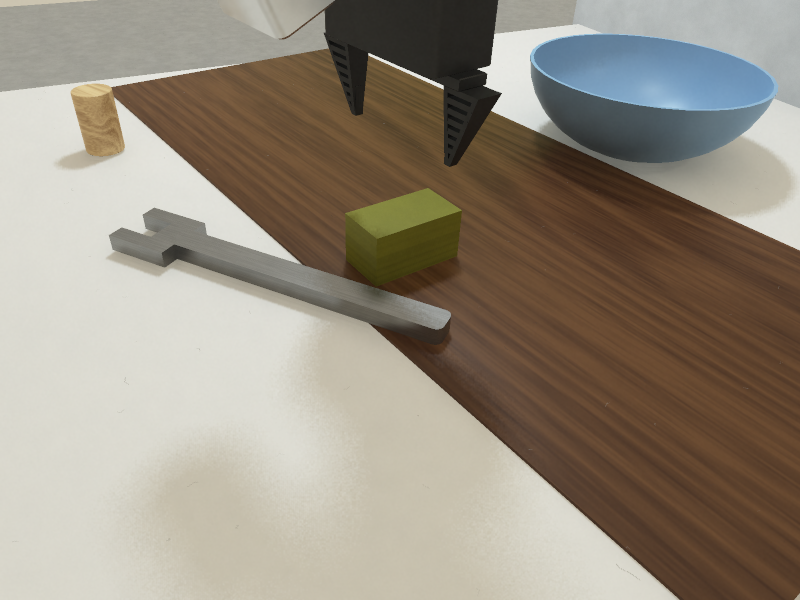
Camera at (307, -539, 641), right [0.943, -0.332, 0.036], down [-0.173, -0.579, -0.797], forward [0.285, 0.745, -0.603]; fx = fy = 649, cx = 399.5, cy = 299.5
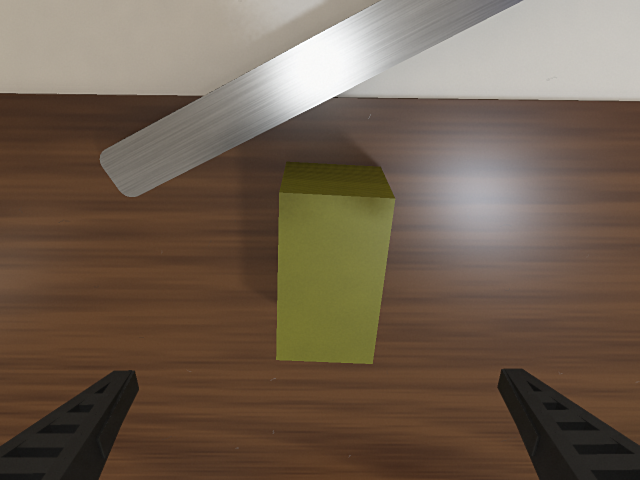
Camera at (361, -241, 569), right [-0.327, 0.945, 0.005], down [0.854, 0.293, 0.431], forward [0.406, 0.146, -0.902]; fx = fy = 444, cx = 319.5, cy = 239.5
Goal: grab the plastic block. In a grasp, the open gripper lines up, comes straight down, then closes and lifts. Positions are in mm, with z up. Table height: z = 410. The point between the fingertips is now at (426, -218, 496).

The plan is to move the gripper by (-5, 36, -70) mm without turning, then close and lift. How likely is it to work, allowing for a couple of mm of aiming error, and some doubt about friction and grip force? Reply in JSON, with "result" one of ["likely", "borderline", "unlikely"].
{"result": "unlikely"}

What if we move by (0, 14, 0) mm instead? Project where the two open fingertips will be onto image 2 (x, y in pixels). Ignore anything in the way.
(201, 395) and (555, 393)

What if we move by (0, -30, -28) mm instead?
(61, 275) and (358, 274)

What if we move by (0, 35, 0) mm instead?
(291, 417) and (634, 415)

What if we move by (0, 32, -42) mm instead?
(290, 309) and (541, 308)

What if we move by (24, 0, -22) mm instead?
(152, 385) and (428, 384)

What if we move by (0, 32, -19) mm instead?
(284, 358) and (578, 356)
